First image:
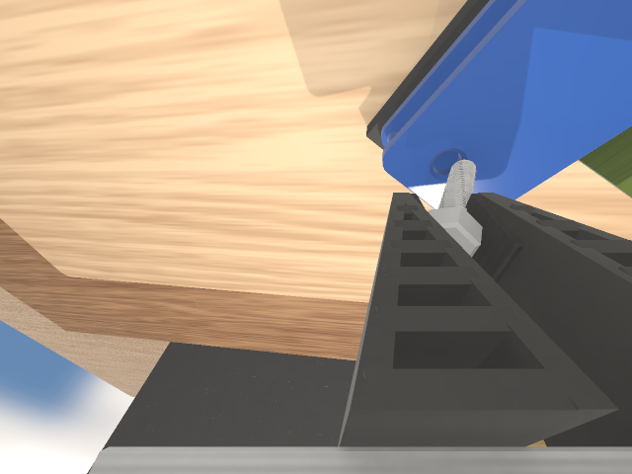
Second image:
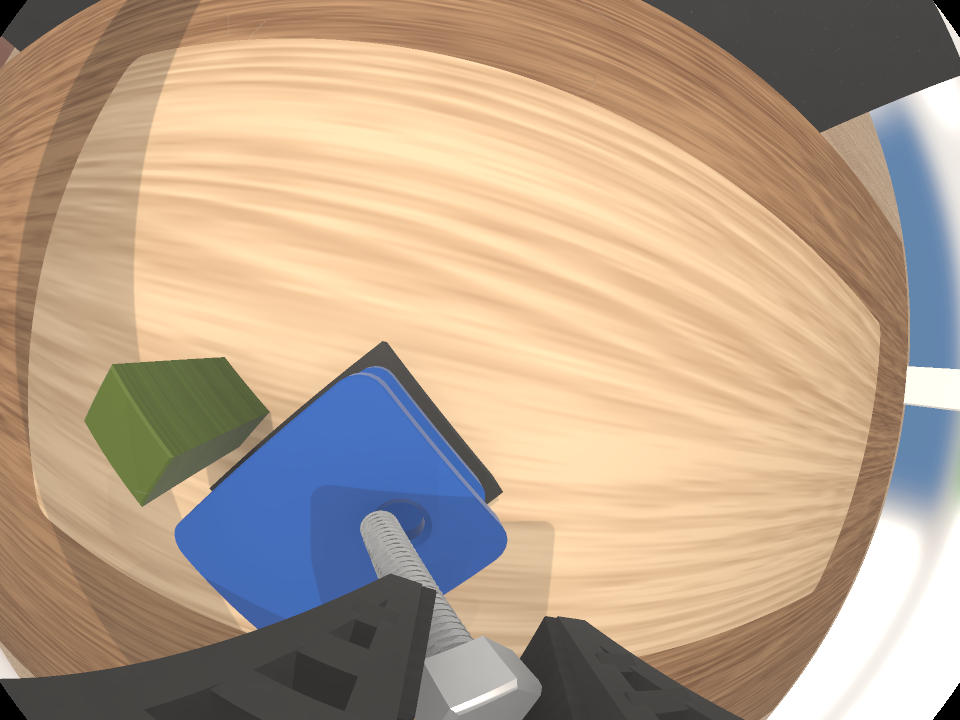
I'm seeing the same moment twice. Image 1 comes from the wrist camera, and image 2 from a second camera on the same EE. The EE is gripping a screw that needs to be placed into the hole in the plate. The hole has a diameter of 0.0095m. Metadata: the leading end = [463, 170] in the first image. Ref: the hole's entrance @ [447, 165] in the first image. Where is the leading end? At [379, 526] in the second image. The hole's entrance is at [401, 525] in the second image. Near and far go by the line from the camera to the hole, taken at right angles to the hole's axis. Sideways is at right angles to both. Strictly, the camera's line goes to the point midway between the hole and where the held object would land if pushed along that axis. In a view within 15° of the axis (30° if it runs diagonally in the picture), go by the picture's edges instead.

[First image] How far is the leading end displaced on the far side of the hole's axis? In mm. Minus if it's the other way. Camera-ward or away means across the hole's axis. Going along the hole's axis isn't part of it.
+2.9
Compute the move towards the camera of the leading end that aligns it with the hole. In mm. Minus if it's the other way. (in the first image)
+2.9
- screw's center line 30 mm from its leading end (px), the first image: [452, 215]
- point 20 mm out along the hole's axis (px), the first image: [461, 193]
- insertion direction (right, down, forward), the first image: [0.18, -0.65, 0.74]
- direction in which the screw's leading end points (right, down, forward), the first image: [0.48, -0.59, 0.65]
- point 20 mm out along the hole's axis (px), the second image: [399, 583]
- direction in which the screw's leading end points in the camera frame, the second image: [-0.47, -0.12, 0.87]
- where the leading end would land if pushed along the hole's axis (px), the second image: [380, 519]
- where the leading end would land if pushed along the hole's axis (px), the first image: [461, 166]
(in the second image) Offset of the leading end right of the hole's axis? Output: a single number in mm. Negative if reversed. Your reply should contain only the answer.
-4.4
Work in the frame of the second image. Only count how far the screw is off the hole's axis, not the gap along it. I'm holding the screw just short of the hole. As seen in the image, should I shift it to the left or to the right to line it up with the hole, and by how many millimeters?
To the right, 4.4 mm
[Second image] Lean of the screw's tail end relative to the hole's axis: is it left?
no
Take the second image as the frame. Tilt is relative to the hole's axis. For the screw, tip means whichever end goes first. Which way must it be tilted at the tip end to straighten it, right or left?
right
